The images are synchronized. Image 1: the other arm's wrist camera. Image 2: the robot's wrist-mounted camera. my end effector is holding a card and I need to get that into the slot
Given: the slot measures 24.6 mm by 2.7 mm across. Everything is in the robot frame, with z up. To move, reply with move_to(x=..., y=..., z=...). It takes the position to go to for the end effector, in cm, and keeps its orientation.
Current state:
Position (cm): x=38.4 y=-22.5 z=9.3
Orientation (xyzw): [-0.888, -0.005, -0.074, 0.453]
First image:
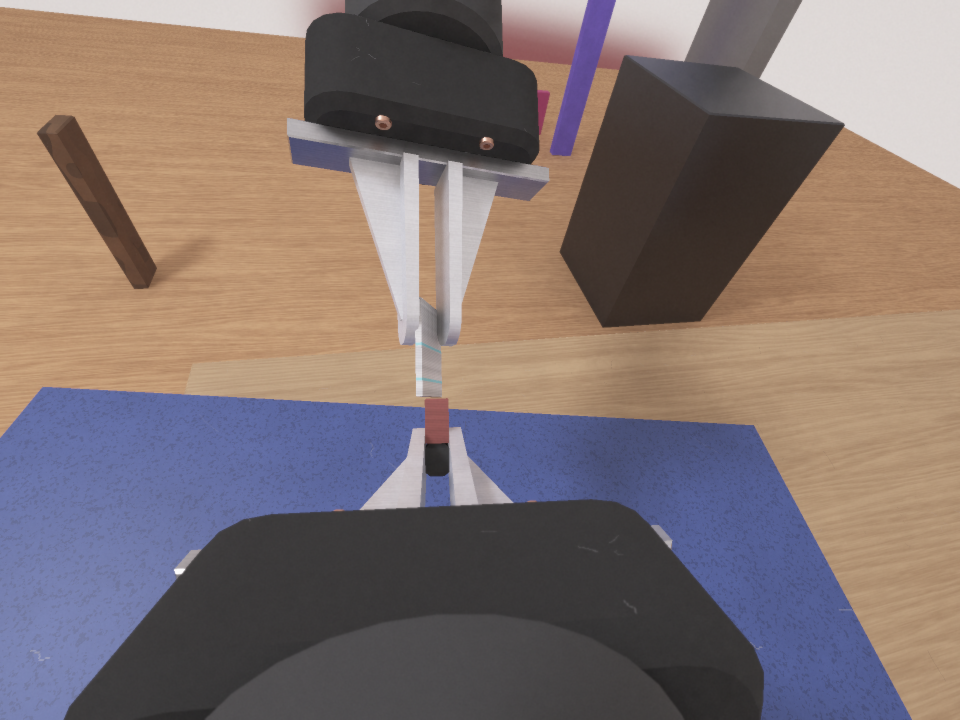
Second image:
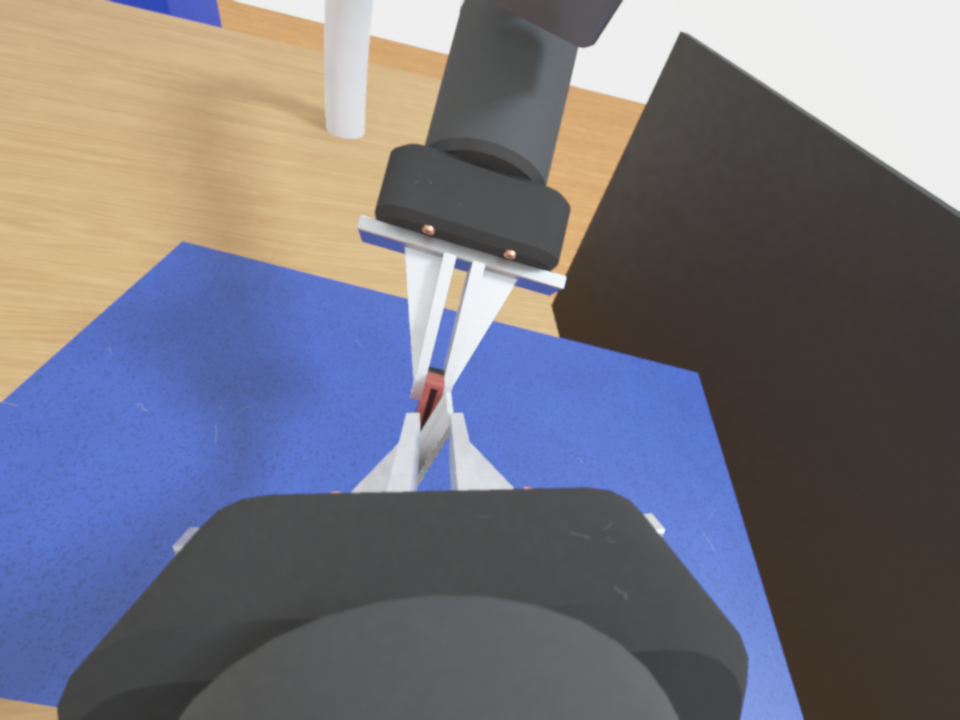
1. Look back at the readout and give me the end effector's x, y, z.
x=38.4 y=-22.5 z=9.3
